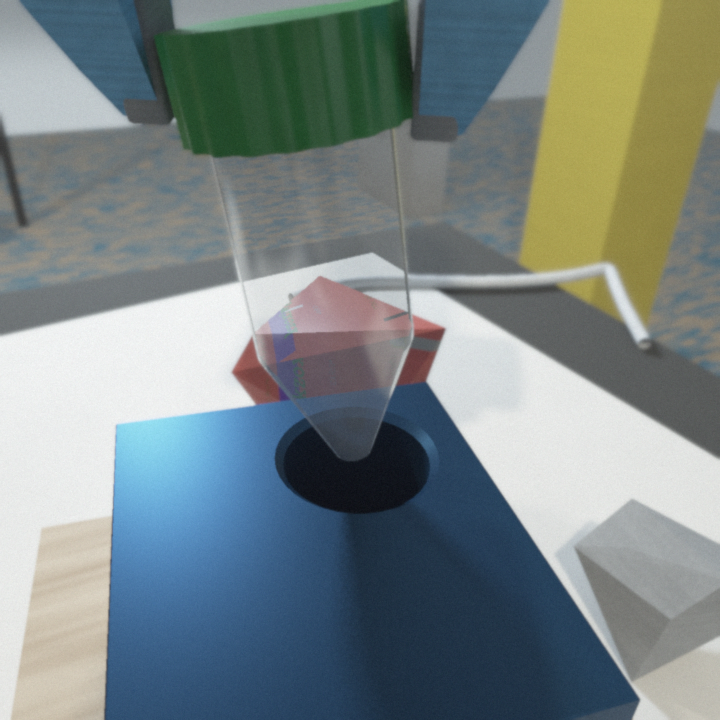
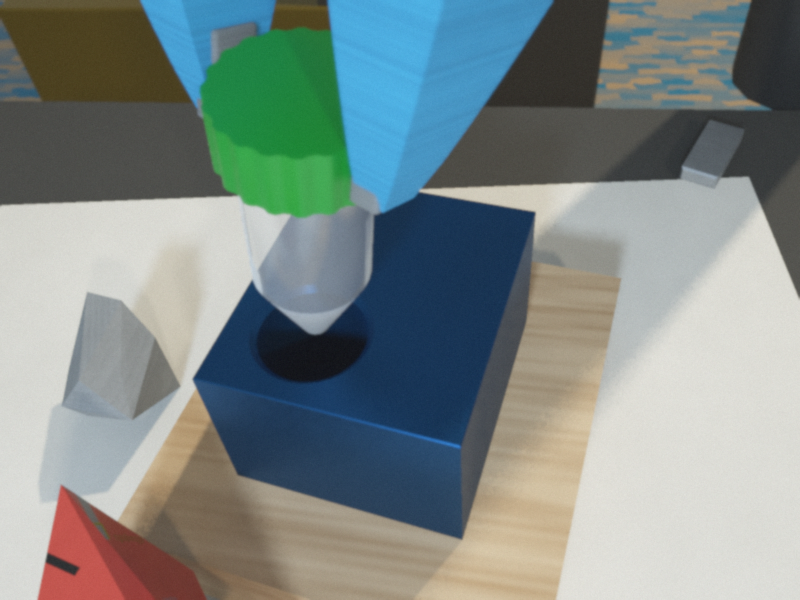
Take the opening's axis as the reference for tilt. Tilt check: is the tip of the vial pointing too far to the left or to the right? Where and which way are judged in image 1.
right
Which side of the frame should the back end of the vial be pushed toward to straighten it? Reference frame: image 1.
Right
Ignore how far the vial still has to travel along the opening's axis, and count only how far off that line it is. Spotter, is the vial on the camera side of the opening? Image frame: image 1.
Yes
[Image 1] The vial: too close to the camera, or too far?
Too close
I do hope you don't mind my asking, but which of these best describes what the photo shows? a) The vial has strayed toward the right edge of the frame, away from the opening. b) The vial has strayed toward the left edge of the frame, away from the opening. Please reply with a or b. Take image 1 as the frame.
b
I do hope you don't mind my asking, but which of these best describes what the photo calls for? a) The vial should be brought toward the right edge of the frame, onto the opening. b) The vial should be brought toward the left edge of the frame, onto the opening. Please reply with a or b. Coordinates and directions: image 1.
a
